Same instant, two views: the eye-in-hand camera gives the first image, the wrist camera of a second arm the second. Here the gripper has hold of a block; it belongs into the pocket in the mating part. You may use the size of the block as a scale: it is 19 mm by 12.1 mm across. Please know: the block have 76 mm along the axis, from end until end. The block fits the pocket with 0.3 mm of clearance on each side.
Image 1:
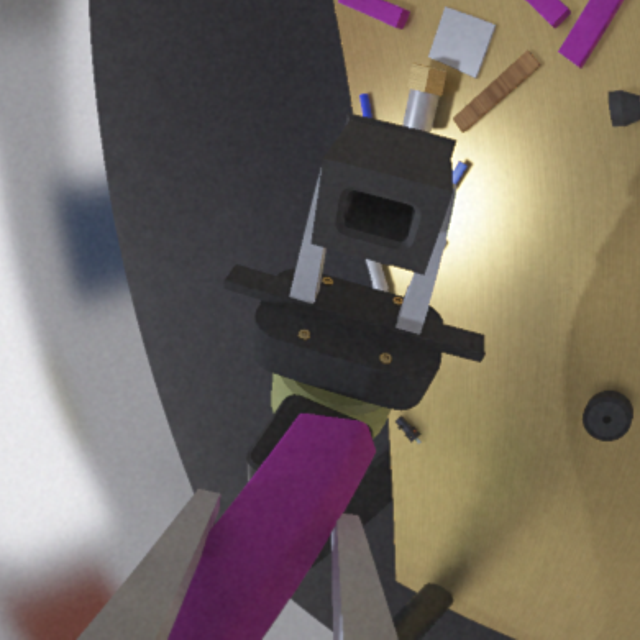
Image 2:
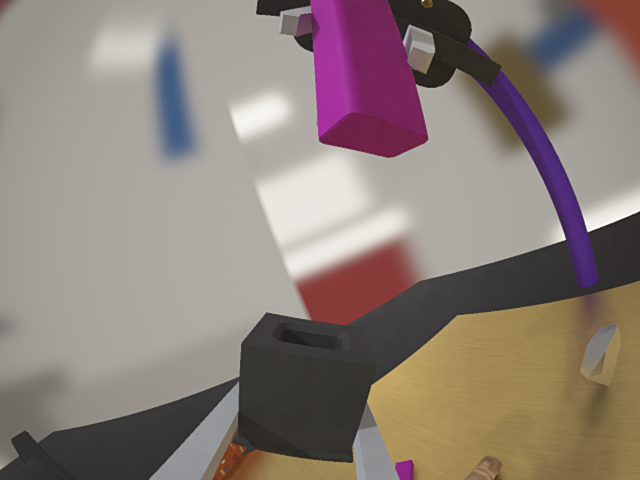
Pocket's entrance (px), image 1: [377, 219]
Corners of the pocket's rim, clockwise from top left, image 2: [284, 323], [342, 332], [345, 348], [276, 337]

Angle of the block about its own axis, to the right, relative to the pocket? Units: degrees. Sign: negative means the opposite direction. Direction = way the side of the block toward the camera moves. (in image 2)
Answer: 29.6
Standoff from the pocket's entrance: 50 mm

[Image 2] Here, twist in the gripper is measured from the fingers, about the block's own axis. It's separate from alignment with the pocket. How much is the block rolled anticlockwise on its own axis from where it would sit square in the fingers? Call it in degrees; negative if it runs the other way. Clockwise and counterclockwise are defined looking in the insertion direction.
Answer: 27.7
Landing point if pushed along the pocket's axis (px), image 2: [333, 394]
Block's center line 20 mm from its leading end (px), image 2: [363, 61]
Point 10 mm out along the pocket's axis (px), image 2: [317, 305]

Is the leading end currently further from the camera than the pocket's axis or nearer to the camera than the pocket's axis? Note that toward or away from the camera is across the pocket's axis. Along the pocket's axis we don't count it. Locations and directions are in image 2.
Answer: Nearer

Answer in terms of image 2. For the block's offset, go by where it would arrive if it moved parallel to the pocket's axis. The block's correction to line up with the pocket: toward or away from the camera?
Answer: Away
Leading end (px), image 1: [337, 433]
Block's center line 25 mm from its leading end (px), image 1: [285, 513]
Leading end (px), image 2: [375, 140]
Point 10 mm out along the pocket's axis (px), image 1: [371, 238]
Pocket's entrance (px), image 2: [312, 335]

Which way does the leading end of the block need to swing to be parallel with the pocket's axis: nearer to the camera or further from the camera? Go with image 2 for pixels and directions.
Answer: Further

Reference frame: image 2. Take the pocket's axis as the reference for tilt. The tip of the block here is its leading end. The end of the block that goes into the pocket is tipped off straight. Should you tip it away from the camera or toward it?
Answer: away

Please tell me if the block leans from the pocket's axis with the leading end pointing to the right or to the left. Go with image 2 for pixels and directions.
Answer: Right

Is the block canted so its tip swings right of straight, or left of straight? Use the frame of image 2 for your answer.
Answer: Right
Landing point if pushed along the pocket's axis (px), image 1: [375, 302]
